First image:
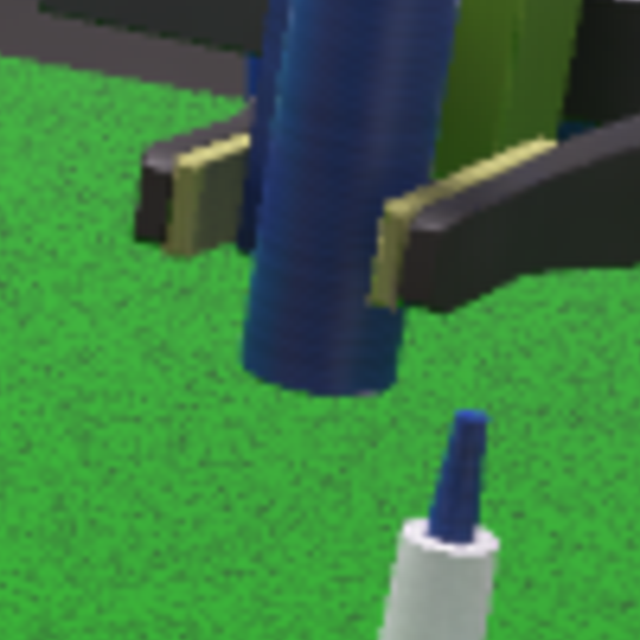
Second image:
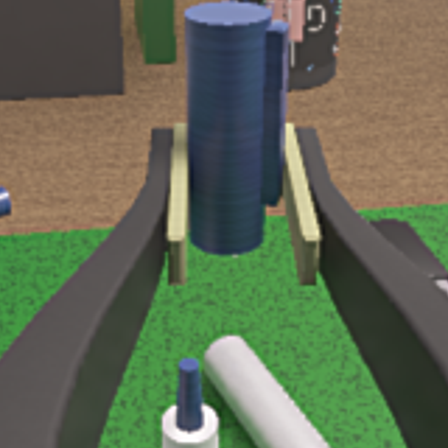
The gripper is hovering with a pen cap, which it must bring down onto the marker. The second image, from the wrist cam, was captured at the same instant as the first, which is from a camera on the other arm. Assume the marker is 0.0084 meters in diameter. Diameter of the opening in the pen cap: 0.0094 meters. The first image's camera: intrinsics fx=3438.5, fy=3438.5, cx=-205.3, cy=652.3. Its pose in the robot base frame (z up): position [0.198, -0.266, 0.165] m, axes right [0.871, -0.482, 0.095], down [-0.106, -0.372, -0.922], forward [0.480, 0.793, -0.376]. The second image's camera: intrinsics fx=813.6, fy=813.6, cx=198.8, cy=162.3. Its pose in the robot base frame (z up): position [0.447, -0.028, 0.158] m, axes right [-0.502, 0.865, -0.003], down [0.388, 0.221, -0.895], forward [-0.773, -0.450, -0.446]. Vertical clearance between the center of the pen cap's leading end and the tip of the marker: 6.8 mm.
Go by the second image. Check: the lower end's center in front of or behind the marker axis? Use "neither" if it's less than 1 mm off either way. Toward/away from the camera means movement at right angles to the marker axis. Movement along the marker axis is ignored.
behind
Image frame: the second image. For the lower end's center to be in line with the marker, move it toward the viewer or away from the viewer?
toward
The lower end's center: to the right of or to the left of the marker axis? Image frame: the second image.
right
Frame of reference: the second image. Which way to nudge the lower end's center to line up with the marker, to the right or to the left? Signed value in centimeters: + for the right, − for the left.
-0.52
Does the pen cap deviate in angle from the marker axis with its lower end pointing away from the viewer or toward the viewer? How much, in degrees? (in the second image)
toward, 1.2°
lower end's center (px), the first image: (316, 372)
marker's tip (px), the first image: (471, 414)
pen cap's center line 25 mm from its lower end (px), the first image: (369, 35)
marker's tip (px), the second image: (189, 364)
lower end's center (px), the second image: (226, 237)
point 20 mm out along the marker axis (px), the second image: (187, 234)
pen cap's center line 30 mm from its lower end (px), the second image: (228, 45)
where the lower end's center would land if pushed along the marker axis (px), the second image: (226, 274)
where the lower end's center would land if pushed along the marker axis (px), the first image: (302, 459)
